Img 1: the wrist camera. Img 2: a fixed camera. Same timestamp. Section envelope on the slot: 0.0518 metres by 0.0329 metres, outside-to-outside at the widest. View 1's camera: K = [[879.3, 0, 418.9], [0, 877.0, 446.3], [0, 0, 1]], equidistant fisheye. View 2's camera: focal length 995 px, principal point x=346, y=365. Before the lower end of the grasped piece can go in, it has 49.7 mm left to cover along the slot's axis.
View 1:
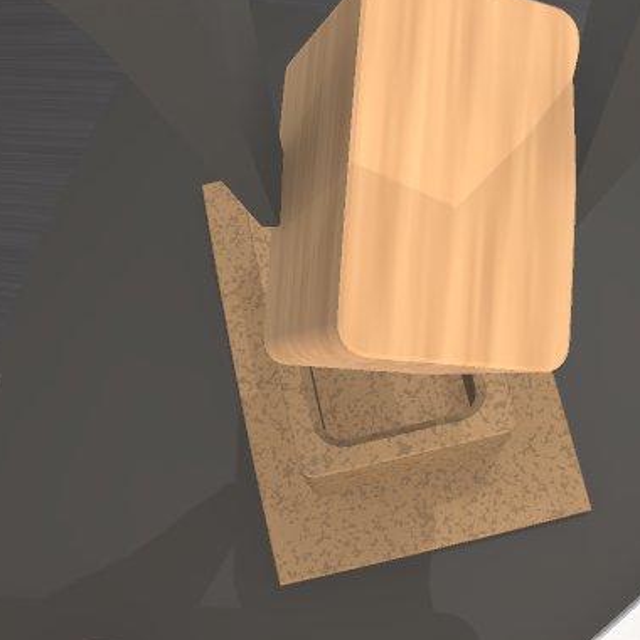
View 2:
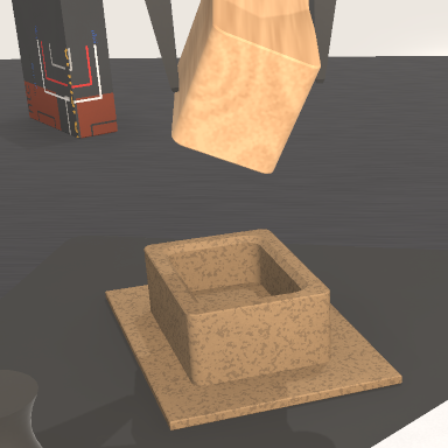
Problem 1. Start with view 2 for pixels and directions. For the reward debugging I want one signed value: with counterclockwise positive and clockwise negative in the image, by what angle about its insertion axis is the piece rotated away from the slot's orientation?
-13.8°
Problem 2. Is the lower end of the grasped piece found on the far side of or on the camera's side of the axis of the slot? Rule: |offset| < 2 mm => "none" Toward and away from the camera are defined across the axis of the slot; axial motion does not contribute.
camera's side
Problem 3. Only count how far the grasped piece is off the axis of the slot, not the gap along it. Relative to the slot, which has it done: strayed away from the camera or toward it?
toward
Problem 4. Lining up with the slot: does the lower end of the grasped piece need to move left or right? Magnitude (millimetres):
0 mm
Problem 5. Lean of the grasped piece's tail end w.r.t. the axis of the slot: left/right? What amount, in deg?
right, 23.1°
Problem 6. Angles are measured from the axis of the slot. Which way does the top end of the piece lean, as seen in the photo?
Right
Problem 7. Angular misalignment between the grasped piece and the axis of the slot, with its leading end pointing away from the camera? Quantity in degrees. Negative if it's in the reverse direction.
15.6
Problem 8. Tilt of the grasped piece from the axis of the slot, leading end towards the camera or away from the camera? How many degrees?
away, 15.6°
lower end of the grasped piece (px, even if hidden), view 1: x=367, y=213
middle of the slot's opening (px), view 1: x=375, y=309
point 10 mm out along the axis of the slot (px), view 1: x=374, y=291
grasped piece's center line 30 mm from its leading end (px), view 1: x=450, y=172
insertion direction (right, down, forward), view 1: [-0.02, 0.21, 0.98]
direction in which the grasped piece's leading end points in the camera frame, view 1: [-0.40, -0.07, 0.91]
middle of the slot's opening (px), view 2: x=232, y=267
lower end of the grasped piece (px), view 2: x=222, y=118
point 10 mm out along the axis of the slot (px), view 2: x=230, y=238
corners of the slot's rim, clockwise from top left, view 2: x=164, y=248, x=255, y=235, x=305, y=287, x=203, y=304
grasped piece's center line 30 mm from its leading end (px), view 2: x=258, y=30
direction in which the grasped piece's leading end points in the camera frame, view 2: [-0.41, 0.70, 0.58]
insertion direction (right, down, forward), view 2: [0.01, 0.89, 0.46]
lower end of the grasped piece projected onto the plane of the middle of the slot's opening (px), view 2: x=232, y=270
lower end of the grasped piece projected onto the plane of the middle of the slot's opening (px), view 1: x=376, y=321
